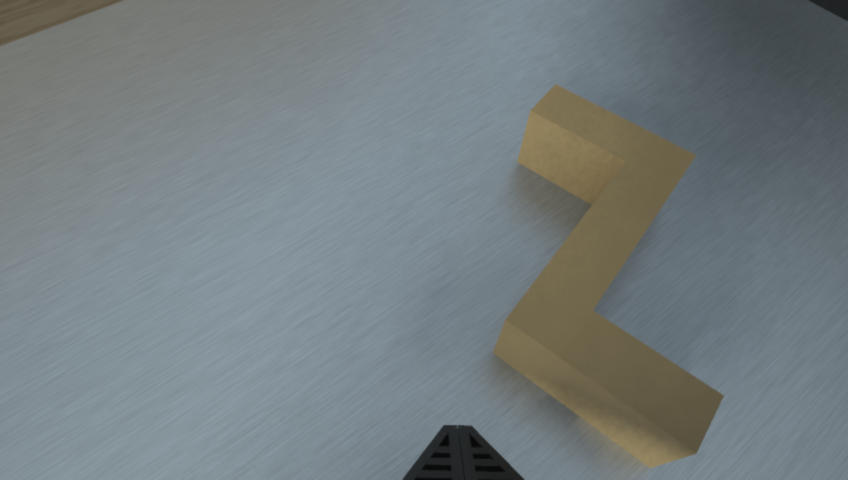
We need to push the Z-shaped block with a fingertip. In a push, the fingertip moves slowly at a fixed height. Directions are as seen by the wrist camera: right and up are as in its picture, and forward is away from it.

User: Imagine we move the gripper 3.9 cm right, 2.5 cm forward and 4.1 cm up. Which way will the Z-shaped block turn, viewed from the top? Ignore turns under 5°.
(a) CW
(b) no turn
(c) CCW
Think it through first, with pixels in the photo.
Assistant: The push goes from (457, 445) to (562, 297).
In the photo, it goes mostly up.
The center of mass is at (596, 251). Projected to the push's height, it's at (606, 236).
The push's line passes through the center of mass.
Pushing up, through the center of mass, slides it with almost no turn.
Answer: b
